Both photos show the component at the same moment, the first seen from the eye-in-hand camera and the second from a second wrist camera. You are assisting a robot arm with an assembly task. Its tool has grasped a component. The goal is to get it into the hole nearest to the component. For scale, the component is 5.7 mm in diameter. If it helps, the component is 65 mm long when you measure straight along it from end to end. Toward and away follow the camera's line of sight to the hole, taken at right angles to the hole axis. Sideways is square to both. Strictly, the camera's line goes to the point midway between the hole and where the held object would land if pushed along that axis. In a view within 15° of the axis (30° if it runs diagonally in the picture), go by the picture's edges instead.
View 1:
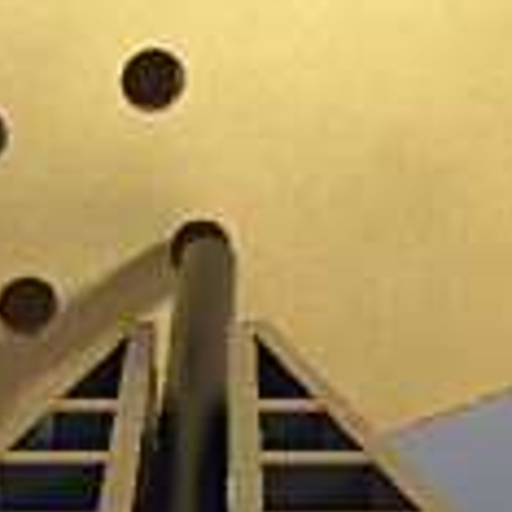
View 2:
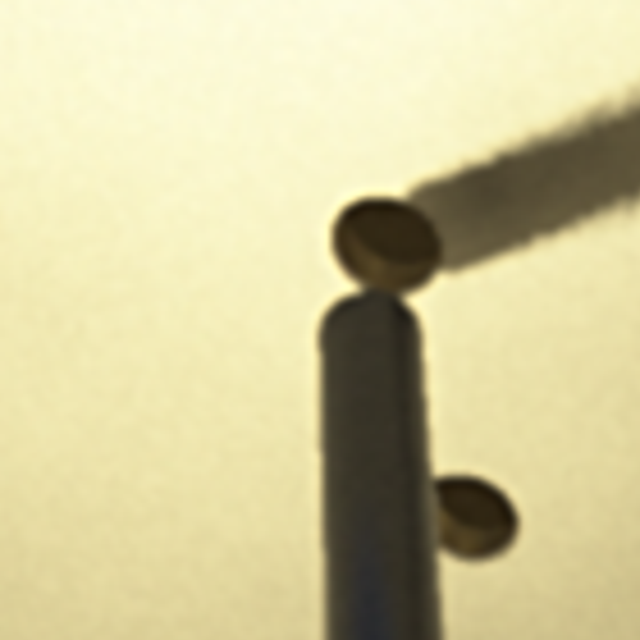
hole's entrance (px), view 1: (200, 249)
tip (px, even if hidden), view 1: (209, 262)
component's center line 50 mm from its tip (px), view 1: (189, 475)
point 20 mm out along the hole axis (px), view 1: (254, 310)
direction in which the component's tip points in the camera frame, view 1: [0.04, -0.28, 0.96]
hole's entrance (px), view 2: (385, 246)
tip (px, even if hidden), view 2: (369, 326)
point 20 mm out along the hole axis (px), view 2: (286, 459)
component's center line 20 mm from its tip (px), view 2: (380, 552)
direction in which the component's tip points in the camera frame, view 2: [-0.04, -0.68, 0.73]
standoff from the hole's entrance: 6.7 mm
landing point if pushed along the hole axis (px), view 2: (400, 259)
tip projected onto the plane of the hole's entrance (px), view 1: (192, 244)
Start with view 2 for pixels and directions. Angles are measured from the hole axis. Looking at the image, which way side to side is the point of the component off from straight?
Left
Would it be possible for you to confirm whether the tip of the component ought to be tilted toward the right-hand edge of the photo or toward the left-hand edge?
It ought to be tilted toward the right-hand edge.
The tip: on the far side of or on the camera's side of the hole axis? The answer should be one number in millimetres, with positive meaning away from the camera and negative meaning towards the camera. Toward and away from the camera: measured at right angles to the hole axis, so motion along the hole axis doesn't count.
0.3
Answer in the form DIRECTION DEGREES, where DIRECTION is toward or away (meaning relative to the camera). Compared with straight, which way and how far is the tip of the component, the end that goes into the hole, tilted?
away 7
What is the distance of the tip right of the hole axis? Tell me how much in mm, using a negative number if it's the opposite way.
1.0
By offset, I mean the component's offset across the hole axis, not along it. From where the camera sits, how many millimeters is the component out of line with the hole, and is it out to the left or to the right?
1.0 mm, to the right
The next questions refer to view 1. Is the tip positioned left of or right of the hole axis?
left
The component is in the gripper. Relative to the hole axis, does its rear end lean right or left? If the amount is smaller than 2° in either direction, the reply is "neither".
left
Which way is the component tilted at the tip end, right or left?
Right
